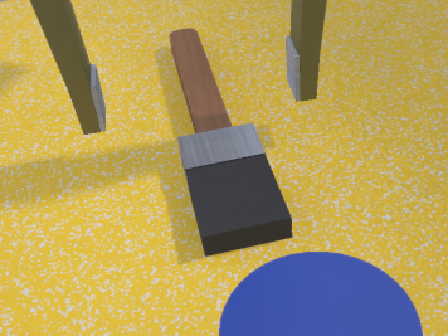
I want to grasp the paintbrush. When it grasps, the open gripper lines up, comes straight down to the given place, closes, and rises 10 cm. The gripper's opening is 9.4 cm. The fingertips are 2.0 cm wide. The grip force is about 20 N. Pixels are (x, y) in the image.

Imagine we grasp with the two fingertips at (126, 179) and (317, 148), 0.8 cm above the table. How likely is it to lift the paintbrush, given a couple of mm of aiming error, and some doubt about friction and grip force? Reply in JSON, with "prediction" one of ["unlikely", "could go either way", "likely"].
{"prediction": "likely"}
